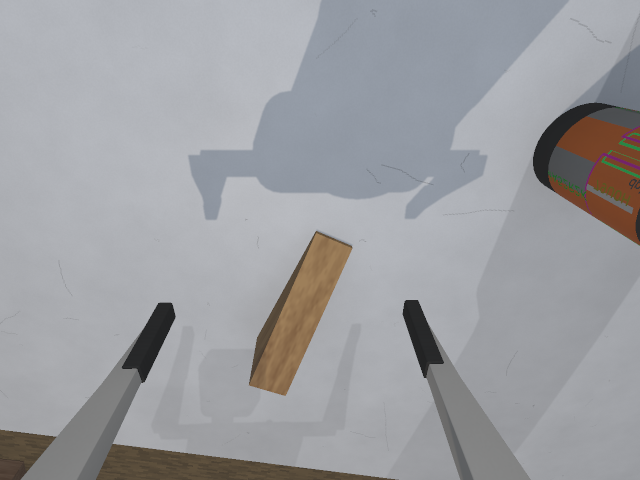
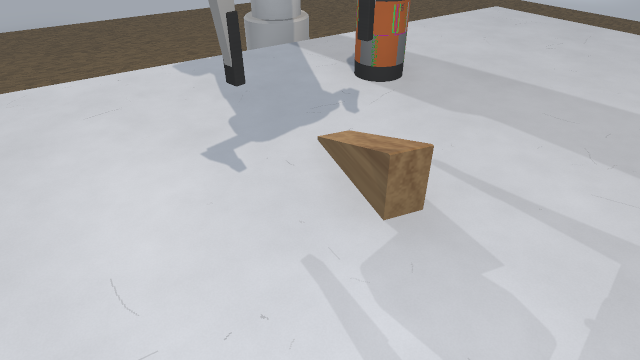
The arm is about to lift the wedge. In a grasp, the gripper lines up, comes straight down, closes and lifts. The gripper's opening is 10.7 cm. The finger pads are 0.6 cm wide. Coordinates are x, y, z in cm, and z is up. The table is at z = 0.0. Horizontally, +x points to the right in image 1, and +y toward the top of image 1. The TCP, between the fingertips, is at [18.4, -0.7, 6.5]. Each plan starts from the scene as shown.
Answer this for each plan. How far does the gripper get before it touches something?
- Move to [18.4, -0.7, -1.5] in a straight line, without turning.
About 6.5 cm
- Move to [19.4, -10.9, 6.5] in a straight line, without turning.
All the way
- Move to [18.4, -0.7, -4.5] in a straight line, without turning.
About 6.5 cm
